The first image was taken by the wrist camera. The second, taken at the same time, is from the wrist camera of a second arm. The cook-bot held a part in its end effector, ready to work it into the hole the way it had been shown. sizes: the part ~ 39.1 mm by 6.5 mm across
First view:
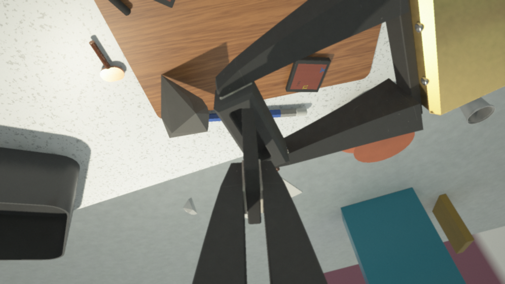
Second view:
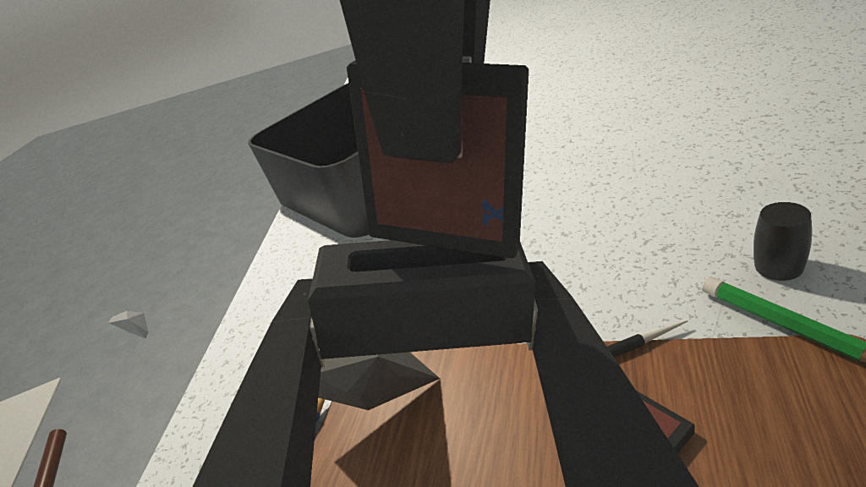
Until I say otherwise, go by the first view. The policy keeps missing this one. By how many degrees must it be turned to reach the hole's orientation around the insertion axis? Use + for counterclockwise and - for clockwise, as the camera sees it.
23°
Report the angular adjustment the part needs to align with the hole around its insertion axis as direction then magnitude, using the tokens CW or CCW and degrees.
CCW 23
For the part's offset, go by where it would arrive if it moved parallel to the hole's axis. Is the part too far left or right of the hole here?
left
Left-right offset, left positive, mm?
1 mm
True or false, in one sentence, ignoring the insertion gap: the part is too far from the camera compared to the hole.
False, it is not too far from the camera.
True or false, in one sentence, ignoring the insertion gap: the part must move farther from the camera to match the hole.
True, it must move farther from the camera.
